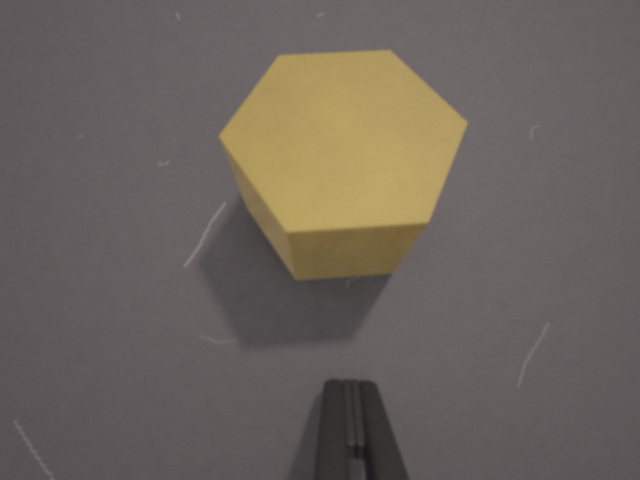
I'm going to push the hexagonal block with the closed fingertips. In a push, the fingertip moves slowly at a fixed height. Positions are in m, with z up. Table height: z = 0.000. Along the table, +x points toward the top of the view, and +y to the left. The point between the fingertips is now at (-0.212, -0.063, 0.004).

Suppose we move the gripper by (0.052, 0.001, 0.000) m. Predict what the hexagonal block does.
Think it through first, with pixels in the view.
The push goes from (349, 385) to (342, 228).
In the view, it goes mostly up.
The center of mass is at (340, 172). Projected to the push's height, it's at (337, 197).
The push's line passes through the center of mass.
Pushing up, through the center of mass, slides it with almost no turn.
Answer: It slides along with almost no turn.

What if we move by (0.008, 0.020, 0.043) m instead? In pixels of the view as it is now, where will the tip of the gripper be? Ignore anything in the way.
(264, 342)
